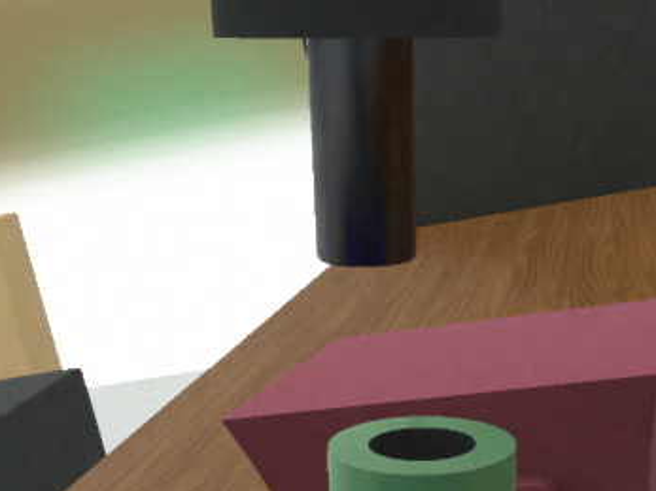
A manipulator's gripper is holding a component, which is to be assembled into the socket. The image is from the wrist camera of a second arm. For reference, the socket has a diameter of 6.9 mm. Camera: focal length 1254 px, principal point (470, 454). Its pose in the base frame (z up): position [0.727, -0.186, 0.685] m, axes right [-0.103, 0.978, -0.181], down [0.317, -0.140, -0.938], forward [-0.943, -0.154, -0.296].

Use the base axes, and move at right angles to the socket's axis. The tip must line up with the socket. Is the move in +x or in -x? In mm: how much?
-x, 0.7 mm

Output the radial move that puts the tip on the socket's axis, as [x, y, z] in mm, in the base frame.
[-0.7, 3.1, -0.6]

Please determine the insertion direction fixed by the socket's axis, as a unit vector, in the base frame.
[0.00, -0.18, -0.98]

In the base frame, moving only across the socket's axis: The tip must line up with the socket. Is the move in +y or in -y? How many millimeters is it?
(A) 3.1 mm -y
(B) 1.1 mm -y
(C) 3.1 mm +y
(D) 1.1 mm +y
C
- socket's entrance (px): (422, 443)
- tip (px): (366, 258)
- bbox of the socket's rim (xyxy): [367, 427, 475, 460]
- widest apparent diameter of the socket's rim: 108 px
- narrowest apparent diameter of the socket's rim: 34 px
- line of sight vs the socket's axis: 72 deg

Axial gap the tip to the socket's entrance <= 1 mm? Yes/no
no
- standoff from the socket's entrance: 11.9 mm
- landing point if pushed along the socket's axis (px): (371, 445)
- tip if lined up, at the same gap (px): (419, 257)
